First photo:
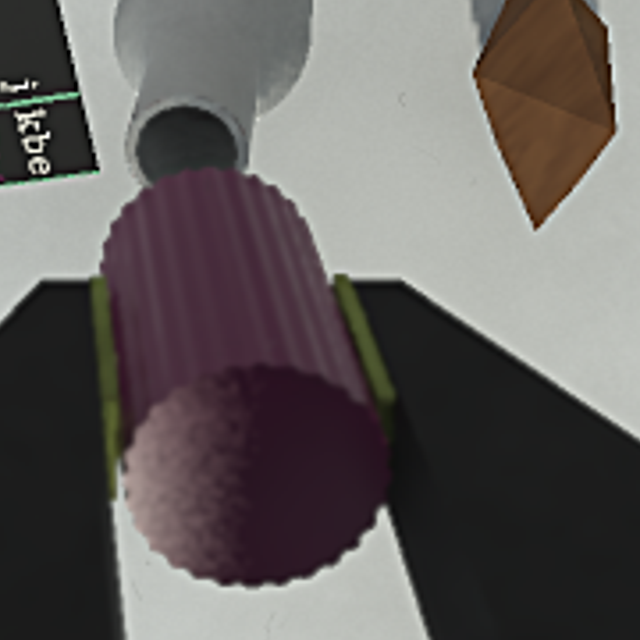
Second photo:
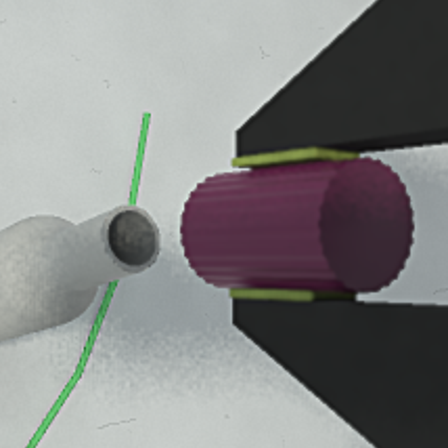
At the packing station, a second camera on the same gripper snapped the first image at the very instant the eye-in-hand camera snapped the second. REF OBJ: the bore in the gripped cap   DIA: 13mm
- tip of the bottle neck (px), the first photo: (186, 152)
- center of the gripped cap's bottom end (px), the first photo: (207, 264)
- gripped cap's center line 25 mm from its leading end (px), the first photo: (248, 442)
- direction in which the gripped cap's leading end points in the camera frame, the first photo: [0.02, -0.36, 0.93]
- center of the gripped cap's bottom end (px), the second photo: (226, 230)
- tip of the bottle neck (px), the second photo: (132, 238)
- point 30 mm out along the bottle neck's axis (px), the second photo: (241, 196)
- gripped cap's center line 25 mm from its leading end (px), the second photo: (345, 226)
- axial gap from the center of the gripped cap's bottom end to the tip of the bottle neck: 24 mm
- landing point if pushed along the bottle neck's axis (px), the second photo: (141, 260)
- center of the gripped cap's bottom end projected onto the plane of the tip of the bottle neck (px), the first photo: (226, 141)

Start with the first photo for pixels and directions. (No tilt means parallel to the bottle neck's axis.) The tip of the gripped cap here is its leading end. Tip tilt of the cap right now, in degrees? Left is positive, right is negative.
+10°

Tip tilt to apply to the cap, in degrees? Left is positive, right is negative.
-10°

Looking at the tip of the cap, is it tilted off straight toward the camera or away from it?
Away

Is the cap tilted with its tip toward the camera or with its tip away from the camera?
It's tilted 2° with its tip away from the camera.

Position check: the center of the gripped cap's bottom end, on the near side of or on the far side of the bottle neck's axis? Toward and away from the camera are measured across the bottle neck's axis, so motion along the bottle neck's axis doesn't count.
near side

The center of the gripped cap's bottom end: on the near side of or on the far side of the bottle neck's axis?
near side

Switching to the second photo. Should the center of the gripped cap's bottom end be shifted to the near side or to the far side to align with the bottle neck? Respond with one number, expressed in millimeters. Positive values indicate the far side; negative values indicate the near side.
0
